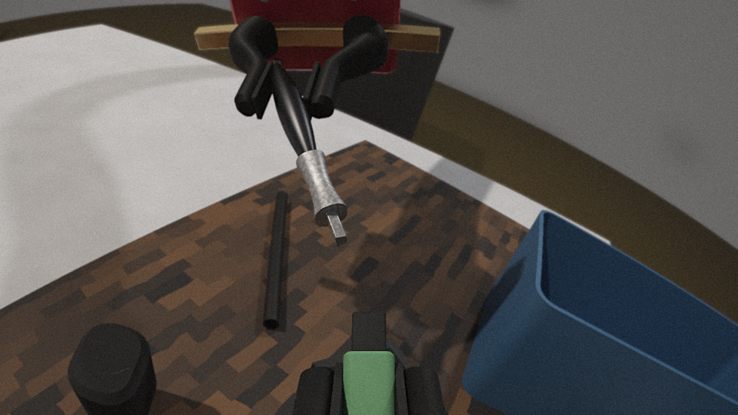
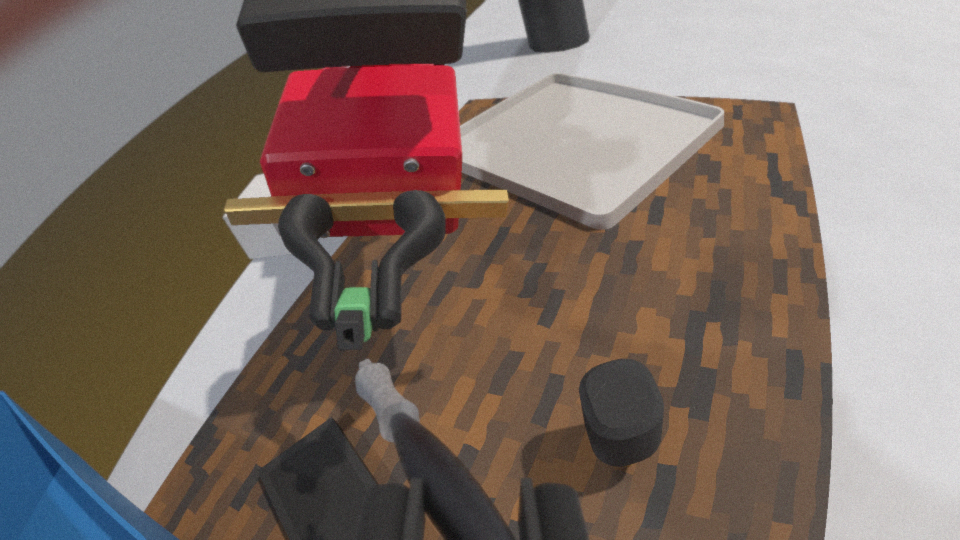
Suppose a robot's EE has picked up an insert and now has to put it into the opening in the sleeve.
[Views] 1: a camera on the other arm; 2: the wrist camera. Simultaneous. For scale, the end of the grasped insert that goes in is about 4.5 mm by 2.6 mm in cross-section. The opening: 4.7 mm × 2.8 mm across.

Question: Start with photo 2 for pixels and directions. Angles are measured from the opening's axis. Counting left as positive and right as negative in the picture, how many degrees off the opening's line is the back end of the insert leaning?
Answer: -20°

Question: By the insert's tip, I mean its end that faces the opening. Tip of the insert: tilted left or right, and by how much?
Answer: Left by 20°

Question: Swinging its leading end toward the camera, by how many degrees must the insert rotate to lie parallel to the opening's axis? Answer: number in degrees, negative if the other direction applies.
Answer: 8

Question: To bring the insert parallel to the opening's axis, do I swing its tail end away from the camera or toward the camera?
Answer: away
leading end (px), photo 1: (341, 241)
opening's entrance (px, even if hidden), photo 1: (369, 317)
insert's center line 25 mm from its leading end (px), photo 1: (311, 162)
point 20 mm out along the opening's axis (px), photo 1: (369, 233)
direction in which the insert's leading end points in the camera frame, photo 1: [0.36, 0.78, -0.51]
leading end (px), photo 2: (364, 367)
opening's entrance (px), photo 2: (348, 336)
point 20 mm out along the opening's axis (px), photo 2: (336, 372)
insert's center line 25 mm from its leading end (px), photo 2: (399, 422)
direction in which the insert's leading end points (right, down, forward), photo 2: [-0.46, -0.24, 0.85]
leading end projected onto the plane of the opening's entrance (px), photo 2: (371, 335)
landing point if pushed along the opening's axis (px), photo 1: (338, 317)

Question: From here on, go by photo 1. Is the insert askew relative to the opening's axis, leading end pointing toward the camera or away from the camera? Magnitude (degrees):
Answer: 0 degrees
